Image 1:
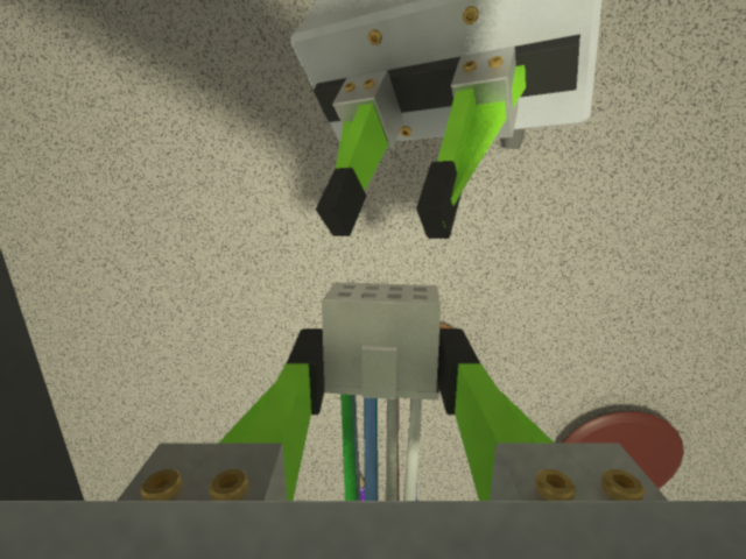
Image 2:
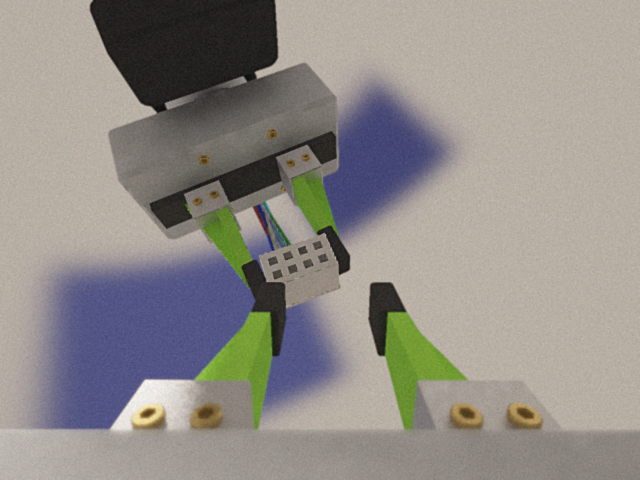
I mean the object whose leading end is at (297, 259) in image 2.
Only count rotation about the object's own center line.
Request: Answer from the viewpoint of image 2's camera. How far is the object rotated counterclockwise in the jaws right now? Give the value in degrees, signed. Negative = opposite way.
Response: -6
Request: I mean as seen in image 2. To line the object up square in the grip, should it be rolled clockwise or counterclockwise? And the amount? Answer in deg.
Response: 6 deg counterclockwise
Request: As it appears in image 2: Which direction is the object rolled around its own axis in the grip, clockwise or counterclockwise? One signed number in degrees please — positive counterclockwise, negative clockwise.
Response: -6
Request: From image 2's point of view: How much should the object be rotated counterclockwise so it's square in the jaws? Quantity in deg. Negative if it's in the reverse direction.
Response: 6
